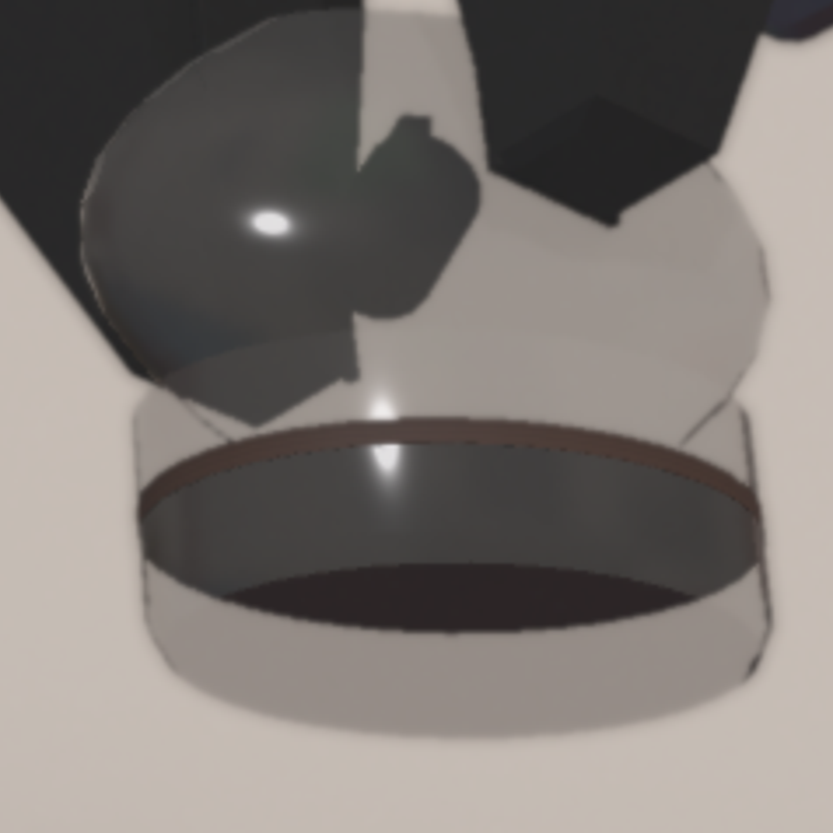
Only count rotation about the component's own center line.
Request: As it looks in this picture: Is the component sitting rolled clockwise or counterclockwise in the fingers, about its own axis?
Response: counterclockwise
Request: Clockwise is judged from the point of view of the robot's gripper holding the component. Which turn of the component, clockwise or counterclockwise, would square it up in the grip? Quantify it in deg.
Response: 29° counterclockwise
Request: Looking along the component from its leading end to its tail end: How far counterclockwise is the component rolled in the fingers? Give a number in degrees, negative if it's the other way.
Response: +29
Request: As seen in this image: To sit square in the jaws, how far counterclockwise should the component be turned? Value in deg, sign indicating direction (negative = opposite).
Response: -29
